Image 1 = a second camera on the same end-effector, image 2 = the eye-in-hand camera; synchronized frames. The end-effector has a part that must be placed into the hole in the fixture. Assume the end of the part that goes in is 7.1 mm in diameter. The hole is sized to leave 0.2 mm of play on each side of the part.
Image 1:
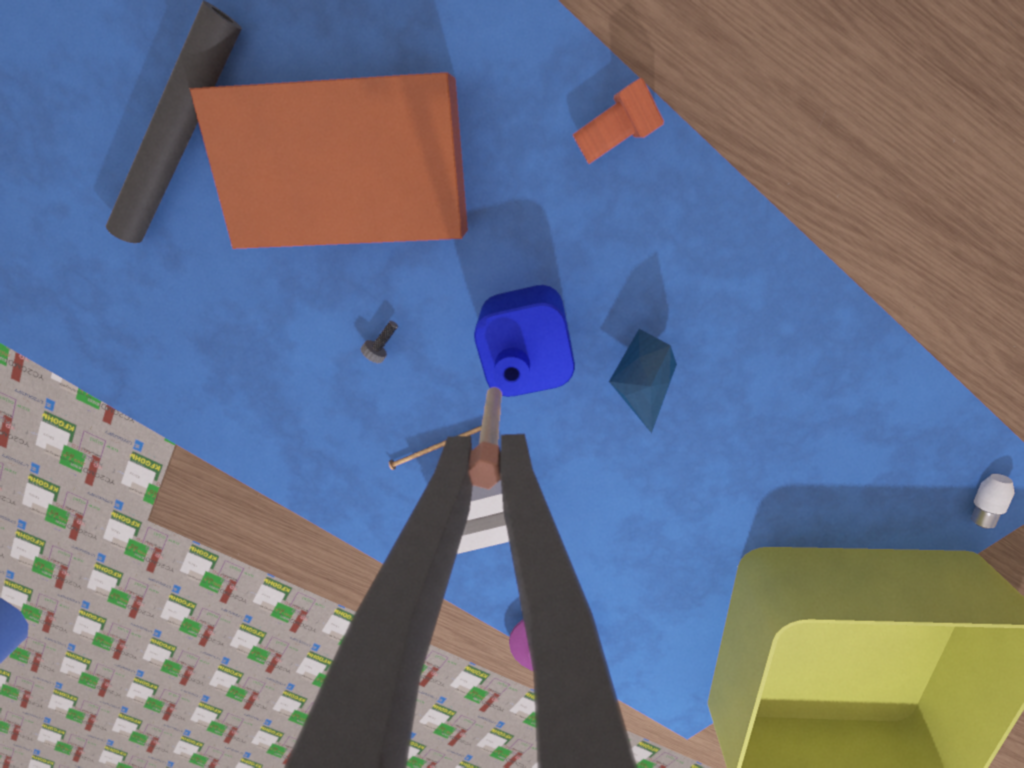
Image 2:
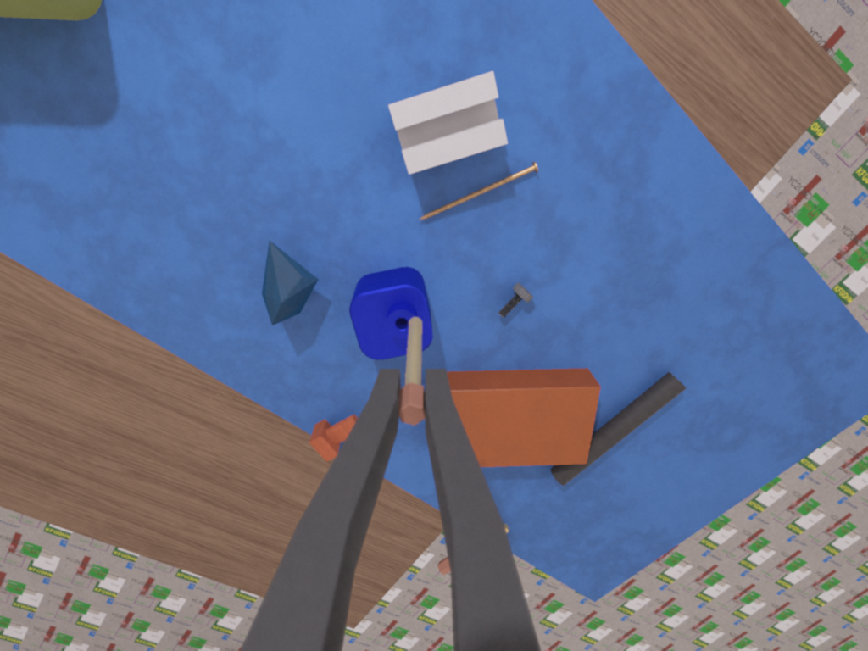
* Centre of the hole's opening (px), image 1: (511, 374)
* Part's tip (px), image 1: (494, 393)
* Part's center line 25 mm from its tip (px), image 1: (491, 414)
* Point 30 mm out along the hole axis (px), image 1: (508, 402)
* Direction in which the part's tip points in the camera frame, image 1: [0.02, -0.35, 0.94]
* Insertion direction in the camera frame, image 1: [0.04, -0.42, 0.90]
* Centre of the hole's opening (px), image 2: (401, 324)
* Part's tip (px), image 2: (415, 322)
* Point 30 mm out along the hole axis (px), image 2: (400, 348)
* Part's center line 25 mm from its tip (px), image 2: (414, 346)
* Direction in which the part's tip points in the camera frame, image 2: [-0.01, -0.50, 0.87]
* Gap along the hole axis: 9.9 mm
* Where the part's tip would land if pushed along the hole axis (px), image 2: (415, 315)
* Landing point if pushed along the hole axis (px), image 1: (495, 385)

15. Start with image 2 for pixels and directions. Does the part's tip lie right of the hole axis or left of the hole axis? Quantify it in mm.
Right, 7.8 mm

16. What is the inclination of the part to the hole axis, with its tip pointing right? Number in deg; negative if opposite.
2

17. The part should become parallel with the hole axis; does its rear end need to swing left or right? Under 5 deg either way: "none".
none

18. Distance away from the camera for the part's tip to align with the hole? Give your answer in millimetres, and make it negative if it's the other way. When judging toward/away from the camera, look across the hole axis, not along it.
5.6

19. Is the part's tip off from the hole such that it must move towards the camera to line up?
No

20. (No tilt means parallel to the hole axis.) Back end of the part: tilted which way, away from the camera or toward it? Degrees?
Away from the camera, 5°

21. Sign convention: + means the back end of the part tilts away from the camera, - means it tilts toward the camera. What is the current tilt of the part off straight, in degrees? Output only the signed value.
+5

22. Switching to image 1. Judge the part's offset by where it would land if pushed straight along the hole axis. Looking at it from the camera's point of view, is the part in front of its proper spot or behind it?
behind

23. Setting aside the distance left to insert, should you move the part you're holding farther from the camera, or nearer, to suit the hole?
Nearer

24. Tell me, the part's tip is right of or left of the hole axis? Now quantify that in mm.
Left, 7.0 mm
